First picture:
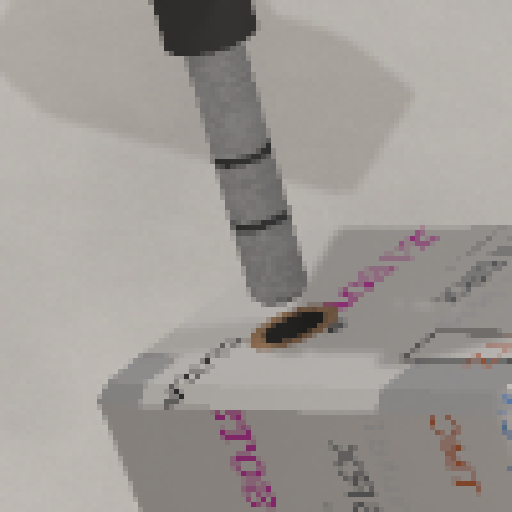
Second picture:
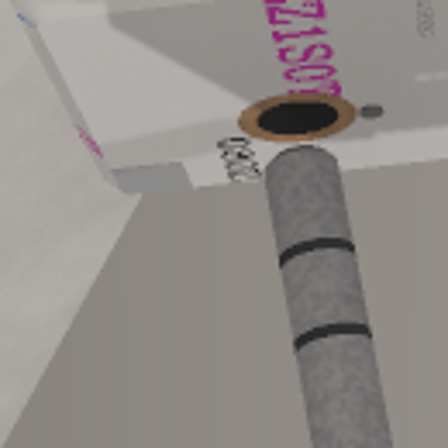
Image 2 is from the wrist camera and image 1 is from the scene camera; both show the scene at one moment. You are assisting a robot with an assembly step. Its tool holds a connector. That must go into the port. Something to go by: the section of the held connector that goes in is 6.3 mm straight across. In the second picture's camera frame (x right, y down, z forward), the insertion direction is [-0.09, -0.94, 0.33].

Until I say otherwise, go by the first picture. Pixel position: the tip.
[281, 296]
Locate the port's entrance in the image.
[293, 327]
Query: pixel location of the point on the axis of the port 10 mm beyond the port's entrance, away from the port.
[262, 243]
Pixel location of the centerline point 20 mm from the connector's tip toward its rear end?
[234, 124]
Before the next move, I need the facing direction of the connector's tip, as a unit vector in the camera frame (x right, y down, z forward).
[0.25, 0.92, 0.30]
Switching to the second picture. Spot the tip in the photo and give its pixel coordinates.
[298, 157]
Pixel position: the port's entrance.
[297, 118]
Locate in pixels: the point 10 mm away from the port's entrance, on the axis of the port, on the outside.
[307, 227]
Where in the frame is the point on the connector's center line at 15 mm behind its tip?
[329, 320]
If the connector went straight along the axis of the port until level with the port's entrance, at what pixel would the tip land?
[295, 118]
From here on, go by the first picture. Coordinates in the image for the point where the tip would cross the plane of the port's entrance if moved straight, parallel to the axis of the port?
[292, 326]
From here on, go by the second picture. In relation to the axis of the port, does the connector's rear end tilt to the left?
no
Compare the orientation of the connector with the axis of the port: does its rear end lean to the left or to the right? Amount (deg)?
5 deg right
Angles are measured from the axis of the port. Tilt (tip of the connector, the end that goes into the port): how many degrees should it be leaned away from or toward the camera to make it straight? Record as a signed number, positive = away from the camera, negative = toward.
-3°
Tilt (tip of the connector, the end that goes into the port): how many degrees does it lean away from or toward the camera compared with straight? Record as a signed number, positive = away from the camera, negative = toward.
3°
